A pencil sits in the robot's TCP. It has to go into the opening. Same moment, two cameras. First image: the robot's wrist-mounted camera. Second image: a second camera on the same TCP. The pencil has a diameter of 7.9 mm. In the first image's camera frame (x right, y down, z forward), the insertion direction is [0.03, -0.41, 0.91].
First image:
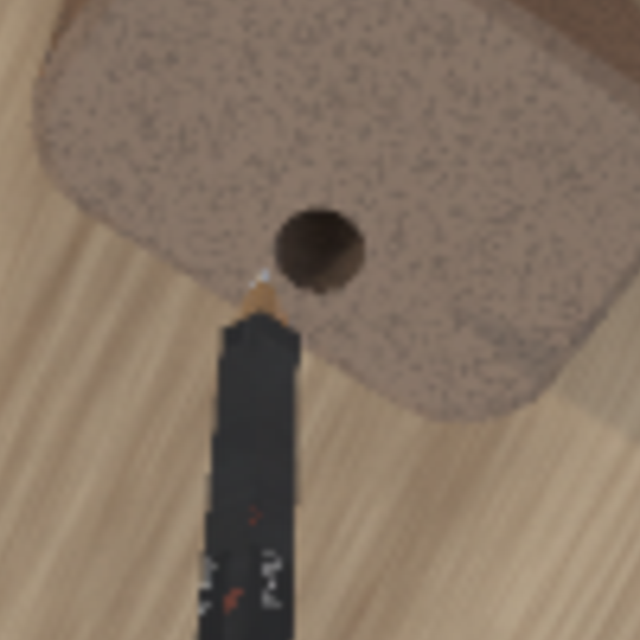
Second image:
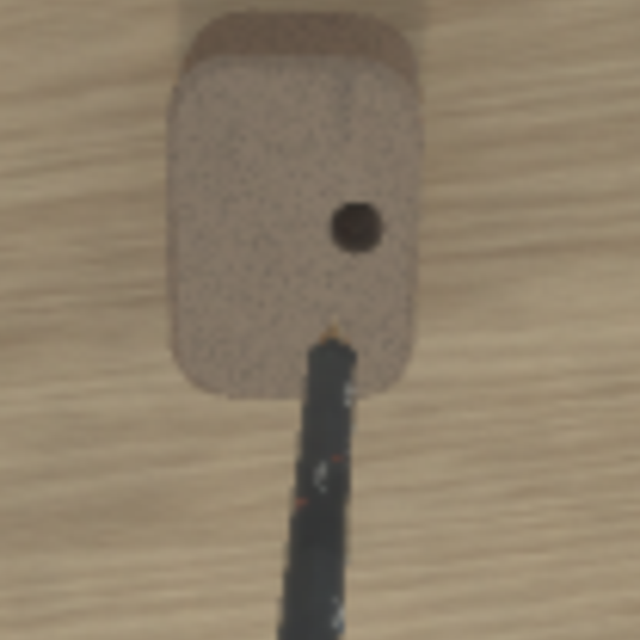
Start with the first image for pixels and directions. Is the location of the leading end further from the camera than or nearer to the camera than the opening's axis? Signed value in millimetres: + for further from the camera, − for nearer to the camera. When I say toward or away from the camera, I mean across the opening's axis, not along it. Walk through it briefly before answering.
The first image: leading end at (263, 274), opening at (319, 250)
The second image: leading end at (335, 319), opening at (356, 228)
Let g be the gap along the axis, d the offset away from the first image's camera, and s the offset to the right in the first image
s ≈ -5.2 mm
In the first image it looks 2.6 mm out along the axis: 0.39 g + 0.92 d + 0.02 s = 2.6
In the second image it looks 14.3 mm out along the axis: 0.34 g - 0.45 d - 0.83 s = 14.3
Solving: g = 21.3 mm, d = -6.1 mm
Answer: -6.1
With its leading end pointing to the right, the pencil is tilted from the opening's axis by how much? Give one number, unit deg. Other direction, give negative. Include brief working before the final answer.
Leading end at (263, 274)
50 mm back along its center line: (250, 530)
If it were straight, that would be at (236, 530)
The difference has a component of 13.9 px to the right
At about 12.95 px/mm, that's 13.9 / 12.95 = 1.1 mm
Its rear end leans asin(1.1 / 50) = 1° that way, so its leading end points to the left
Answer: -1
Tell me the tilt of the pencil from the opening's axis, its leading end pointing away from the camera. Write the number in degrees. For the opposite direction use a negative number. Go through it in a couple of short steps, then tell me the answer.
Leading end at (263, 274)
50 mm back along its center line: (250, 530)
If it were straight, that would be at (236, 530)
The difference has a component of 1.1 px nearer to the camera
At about 11.44 px/mm, that's 1.1 / 11.44 = 0.1 mm
Its rear end leans asin(0.1 / 50) = 0° that way
Answer: 0
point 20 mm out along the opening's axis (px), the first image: (314, 333)
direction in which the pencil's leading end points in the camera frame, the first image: [0.00, -0.41, 0.91]
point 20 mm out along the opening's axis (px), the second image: (355, 271)
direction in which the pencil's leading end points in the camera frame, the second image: [0.02, -0.37, 0.93]
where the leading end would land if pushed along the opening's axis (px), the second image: (337, 270)
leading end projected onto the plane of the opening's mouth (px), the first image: (272, 189)
